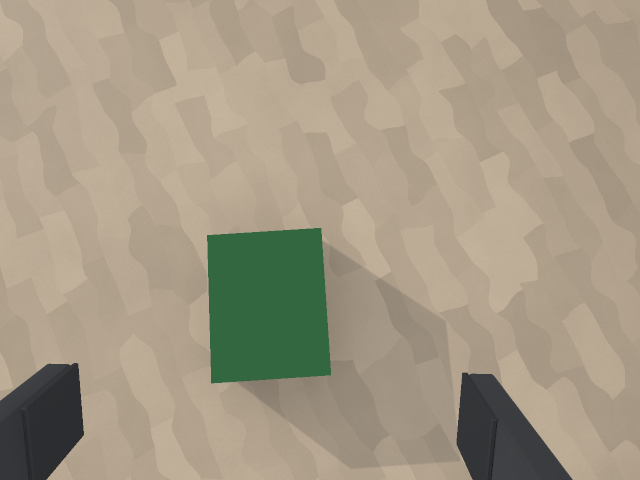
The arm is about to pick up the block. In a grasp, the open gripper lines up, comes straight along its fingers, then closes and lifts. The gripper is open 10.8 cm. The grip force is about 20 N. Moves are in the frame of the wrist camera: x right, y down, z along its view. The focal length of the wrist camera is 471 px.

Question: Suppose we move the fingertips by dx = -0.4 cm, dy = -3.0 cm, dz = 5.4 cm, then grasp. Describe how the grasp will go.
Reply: It's held firmly, and lifts cleanly.

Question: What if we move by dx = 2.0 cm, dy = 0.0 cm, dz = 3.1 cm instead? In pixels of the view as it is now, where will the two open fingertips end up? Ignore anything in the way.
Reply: (184, 369) and (490, 376)
